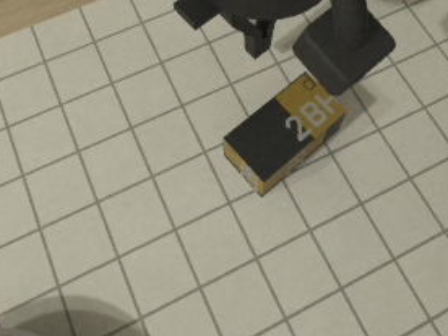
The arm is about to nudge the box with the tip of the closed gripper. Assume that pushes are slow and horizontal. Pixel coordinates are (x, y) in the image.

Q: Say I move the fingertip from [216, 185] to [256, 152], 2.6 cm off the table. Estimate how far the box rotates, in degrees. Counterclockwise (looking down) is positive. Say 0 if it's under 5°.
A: 0

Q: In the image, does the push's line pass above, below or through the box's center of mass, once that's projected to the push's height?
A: Through it

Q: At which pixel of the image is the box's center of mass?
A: [283, 133]
